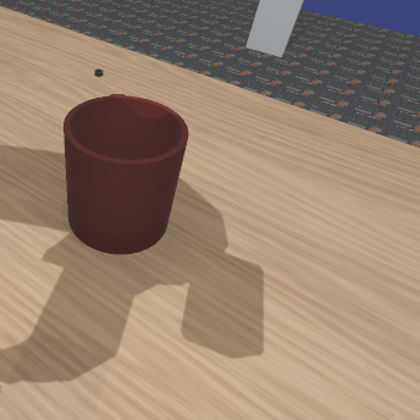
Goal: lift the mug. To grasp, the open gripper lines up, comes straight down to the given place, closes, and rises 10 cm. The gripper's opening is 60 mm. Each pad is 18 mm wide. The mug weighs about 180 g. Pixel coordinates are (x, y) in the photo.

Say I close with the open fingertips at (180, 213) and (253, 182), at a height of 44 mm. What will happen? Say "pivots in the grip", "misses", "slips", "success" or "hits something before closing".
misses
